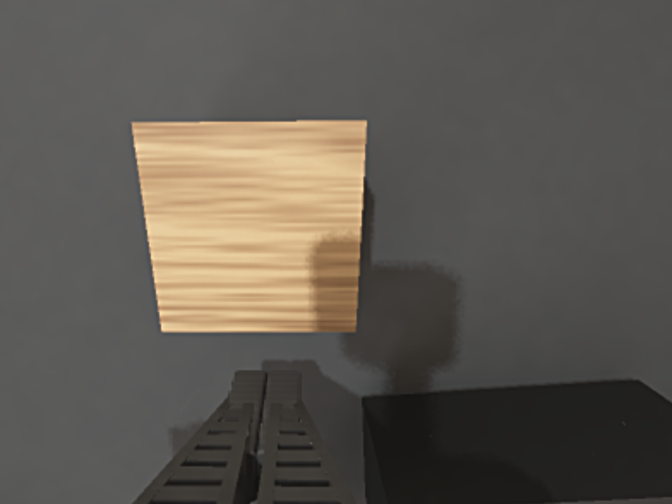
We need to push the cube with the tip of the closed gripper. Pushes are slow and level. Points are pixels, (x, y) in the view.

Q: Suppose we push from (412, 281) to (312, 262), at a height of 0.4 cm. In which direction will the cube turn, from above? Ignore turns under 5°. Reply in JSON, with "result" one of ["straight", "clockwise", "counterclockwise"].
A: {"result": "clockwise"}

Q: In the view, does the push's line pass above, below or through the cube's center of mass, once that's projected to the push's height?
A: Below it

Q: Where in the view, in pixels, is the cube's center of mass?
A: (264, 216)

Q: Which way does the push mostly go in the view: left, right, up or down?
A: left
